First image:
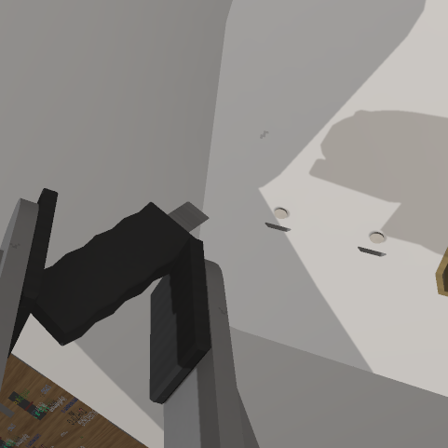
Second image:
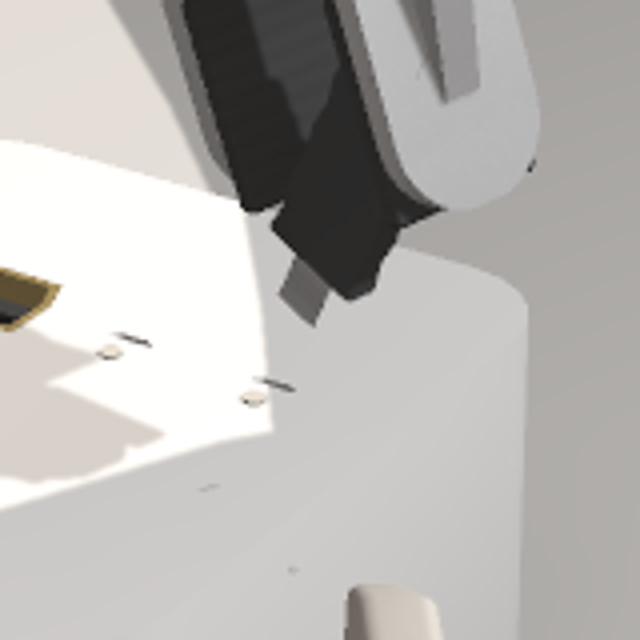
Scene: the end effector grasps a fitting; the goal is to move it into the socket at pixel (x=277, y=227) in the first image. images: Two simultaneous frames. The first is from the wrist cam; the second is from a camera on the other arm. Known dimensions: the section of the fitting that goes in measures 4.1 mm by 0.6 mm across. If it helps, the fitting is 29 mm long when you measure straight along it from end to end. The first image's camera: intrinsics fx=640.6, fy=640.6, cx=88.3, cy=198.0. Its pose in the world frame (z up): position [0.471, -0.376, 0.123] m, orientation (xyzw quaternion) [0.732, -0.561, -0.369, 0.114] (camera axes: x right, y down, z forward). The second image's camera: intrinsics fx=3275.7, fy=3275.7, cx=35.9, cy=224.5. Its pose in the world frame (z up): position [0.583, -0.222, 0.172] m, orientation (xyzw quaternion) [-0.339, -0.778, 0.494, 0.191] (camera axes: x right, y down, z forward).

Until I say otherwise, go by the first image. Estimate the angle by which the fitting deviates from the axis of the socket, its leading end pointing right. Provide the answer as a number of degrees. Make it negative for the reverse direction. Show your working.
Leading end at (198, 210)
20 mm back along its center line: (96, 278)
If it were straight, that would be at (150, 309)
The difference has a component of 63.0 px left
At about 8.07 px/mm, that's 63.0 / 8.07 = 7.8 mm
Its tail end leans asin(7.8 / 20) = 23° that way, so its leading end points right
Answer: 23

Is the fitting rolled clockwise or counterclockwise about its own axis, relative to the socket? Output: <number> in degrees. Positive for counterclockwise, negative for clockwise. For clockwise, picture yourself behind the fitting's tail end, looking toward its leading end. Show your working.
Across its leading end, its midline runs from (188, 202) to (208, 219)
Matched to the socket, that would run from (187, 204) to (209, 217)
So it's rolled about 10° clockwise
Answer: -10

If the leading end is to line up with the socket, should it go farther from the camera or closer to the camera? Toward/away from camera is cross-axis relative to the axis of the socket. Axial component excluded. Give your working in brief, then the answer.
The first image: leading end at (198, 210), socket at (277, 227)
The second image: leading end at (298, 310), socket at (275, 384)
Let g be the gap along the axis, d the offset away from the first image's camera, and s the offset to the right in the first image
s ≈ -11.9 mm
In the first image it looks 1.2 mm out along the axis: 0.65 g + 0.76 d + 0.06 s = 1.2
In the second image it looks 1.8 mm across the axis (right is positive): 0.68 d - 0.74 s = 1.8
Solving: g = 15.0 mm, d = -10.3 mm
Answer: Farther

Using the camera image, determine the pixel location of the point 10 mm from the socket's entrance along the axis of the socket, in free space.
(264, 266)

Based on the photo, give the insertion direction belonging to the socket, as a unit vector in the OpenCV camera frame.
[0.41, -0.58, 0.70]

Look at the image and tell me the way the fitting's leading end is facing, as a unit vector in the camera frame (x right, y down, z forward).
[0.74, -0.42, 0.53]

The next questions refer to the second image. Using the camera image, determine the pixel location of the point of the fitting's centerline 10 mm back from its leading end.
(339, 217)

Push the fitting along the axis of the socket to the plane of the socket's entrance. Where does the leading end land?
(298, 479)

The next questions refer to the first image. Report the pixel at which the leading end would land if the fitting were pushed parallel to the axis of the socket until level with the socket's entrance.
(226, 154)

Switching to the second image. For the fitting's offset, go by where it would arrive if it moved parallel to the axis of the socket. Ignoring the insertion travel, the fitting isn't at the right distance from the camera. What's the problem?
It's too close to the camera.
